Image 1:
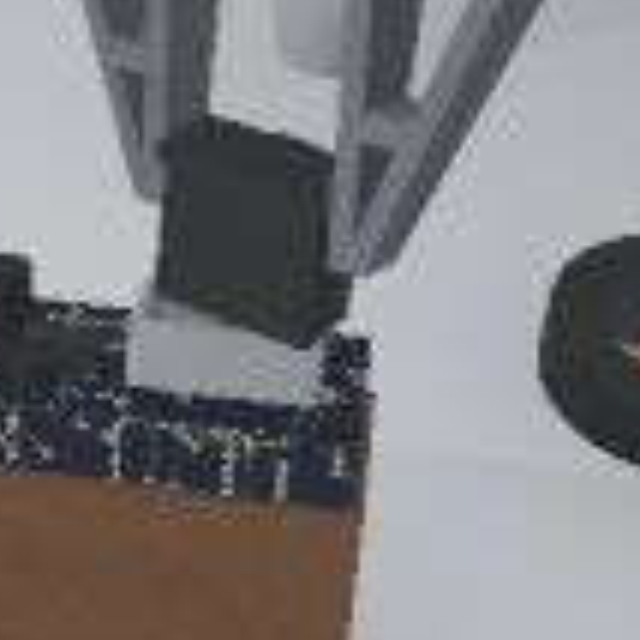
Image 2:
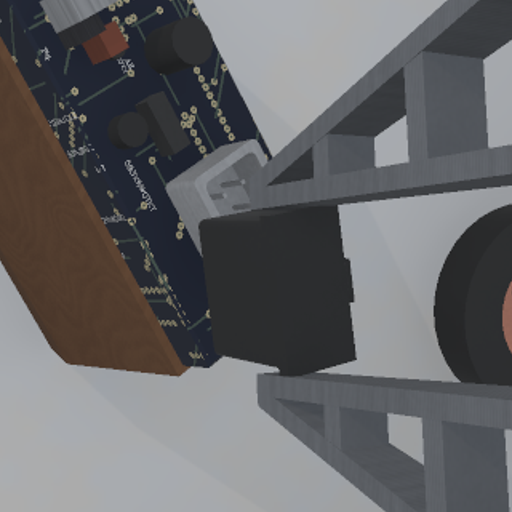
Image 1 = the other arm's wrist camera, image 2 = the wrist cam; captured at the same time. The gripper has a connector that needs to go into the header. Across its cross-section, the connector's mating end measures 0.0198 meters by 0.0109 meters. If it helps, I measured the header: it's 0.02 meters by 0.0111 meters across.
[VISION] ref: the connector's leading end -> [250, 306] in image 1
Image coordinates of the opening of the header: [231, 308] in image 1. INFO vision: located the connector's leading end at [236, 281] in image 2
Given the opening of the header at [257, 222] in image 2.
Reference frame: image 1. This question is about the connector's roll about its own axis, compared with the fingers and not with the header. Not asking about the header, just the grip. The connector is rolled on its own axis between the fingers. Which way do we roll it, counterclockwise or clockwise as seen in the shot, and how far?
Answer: Clockwise, 9.1°

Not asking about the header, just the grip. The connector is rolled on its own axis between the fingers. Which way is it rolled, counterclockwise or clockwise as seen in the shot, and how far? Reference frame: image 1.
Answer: Counterclockwise, 9.1°

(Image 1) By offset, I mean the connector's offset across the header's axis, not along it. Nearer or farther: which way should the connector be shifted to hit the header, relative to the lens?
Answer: Farther

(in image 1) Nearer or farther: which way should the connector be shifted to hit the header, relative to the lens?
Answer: Farther

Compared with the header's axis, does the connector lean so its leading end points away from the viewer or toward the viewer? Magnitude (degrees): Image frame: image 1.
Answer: 3.9° away

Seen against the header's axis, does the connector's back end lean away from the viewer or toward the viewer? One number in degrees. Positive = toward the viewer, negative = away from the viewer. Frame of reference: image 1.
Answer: 3.9

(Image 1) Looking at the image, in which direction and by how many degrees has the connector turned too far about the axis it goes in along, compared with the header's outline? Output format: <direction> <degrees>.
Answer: clockwise 22.0

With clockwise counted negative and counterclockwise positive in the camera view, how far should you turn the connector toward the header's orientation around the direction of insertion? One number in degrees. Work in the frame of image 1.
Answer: +22.0°

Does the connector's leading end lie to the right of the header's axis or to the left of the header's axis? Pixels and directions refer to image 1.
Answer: Right

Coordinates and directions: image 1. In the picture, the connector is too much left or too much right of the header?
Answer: Too much right

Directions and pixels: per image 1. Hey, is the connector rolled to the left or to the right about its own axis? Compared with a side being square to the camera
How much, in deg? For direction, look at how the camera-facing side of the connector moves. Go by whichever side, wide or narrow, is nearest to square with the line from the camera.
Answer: 25.4° left

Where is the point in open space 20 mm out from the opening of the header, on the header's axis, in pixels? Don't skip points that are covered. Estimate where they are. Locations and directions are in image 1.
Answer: [244, 148]

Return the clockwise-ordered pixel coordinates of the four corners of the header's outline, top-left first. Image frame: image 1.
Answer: [157, 280], [318, 299], [311, 337], [141, 317]

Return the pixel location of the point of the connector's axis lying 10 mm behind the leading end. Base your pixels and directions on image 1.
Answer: [260, 224]

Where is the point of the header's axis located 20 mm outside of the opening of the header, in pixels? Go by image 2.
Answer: [344, 213]

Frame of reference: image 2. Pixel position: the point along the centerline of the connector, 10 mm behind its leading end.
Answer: [277, 285]

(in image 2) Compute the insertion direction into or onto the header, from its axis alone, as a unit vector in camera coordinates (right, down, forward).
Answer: [-0.52, 0.09, 0.85]

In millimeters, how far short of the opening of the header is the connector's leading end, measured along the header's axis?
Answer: 6 mm

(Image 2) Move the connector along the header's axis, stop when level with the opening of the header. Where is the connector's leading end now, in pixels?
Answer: [212, 282]

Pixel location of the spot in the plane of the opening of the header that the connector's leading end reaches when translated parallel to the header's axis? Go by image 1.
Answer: [245, 356]
